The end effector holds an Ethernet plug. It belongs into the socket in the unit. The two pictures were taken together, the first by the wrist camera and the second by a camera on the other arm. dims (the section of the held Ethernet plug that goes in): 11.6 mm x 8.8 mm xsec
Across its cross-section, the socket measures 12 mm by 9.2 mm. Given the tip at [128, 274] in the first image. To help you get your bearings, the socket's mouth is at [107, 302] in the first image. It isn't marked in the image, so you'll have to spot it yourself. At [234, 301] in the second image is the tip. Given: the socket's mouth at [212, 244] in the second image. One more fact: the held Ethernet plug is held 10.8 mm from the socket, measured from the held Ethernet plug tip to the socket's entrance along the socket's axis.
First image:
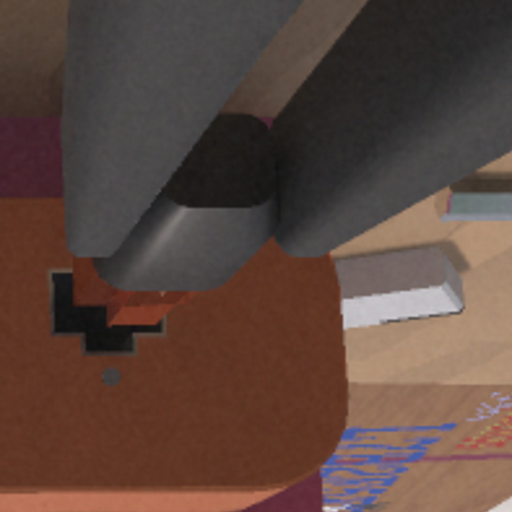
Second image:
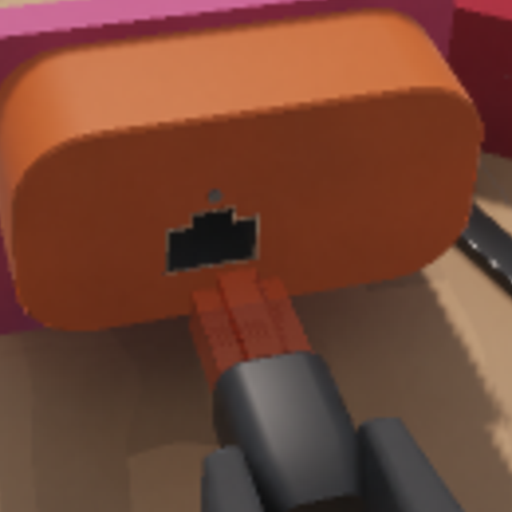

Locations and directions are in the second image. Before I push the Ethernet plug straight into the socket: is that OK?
Yes. It's lined up and straight, so guide it straight in.
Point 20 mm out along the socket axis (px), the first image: [148, 249]
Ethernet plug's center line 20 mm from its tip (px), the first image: [174, 215]
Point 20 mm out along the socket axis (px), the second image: [254, 354]
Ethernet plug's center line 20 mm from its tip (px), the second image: [281, 422]
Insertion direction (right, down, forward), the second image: [-0.27, -0.50, 0.82]
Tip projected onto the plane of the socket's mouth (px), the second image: [212, 245]
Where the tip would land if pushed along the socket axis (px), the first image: [107, 301]
